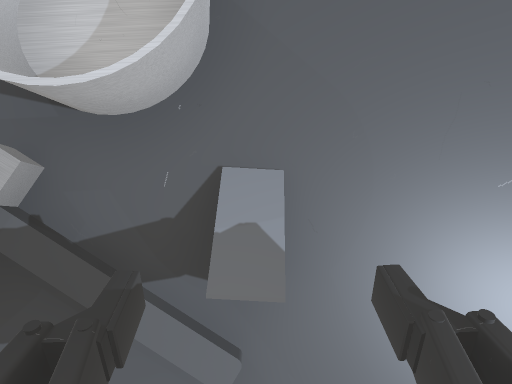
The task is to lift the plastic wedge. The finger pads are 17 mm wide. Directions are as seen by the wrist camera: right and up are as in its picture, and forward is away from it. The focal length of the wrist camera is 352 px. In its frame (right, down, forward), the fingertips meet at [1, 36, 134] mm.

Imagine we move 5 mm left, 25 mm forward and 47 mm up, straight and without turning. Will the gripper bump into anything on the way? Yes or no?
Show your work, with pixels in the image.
Path of the gripper's tip: [258, 285] to [247, 167]
Height above the table: 74 mm to 53 mm
Nothing is in the way.
Answer: No

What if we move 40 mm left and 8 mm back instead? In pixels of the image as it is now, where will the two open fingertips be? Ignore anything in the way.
[24, 294] and [270, 288]
